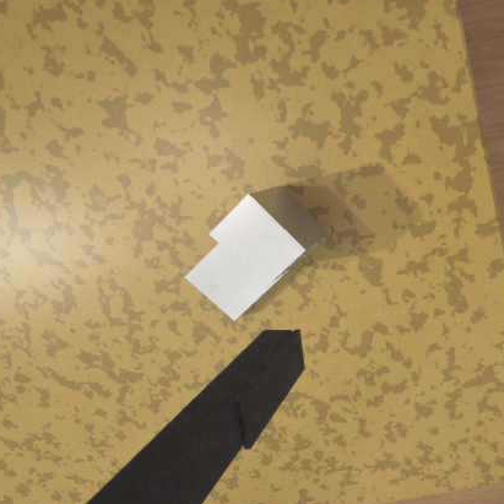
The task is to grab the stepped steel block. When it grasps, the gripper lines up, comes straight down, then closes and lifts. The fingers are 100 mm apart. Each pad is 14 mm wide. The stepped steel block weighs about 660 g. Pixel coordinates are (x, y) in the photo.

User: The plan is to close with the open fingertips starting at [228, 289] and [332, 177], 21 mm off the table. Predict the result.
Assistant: It's held firmly, and lifts cleanly.
